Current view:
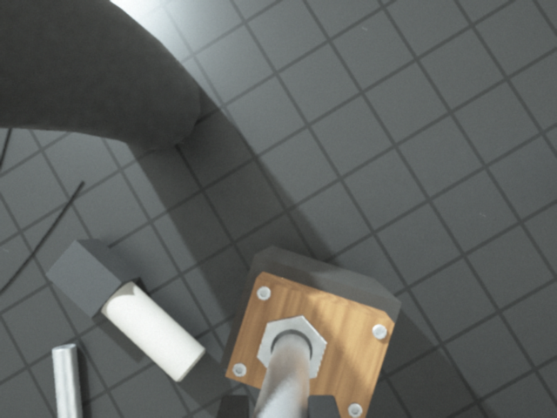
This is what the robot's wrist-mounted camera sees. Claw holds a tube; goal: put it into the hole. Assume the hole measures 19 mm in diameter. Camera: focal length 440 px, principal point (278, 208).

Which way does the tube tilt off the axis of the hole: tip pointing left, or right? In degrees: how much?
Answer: 0°
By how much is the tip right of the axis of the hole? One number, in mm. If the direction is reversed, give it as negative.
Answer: 0.2
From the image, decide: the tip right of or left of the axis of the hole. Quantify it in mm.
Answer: Right, 0.2 mm
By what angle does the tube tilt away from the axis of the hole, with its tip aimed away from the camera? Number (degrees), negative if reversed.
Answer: 0
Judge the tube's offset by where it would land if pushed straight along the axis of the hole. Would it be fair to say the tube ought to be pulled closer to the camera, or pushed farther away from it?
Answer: pulled
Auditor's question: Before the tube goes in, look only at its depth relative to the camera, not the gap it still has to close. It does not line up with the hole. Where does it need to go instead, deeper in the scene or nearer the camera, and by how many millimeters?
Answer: Nearer the camera, 0.9 mm
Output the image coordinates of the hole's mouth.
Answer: (291, 350)
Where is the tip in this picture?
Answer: (291, 352)
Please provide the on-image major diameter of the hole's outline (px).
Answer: 43 px
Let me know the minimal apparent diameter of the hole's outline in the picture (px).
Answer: 41 px
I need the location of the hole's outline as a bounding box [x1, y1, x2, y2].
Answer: [270, 329, 312, 371]
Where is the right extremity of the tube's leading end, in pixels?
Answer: (309, 355)
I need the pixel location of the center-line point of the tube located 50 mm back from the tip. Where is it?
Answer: (284, 395)
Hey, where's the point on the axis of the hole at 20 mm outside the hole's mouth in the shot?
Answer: (289, 364)
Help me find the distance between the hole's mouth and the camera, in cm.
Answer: 20.9 cm
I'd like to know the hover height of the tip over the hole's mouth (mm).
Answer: 0.2 mm
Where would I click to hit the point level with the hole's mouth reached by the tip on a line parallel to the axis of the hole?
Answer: (291, 352)
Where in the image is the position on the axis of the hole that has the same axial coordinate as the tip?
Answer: (291, 350)
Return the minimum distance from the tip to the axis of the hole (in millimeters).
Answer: 0.9 mm
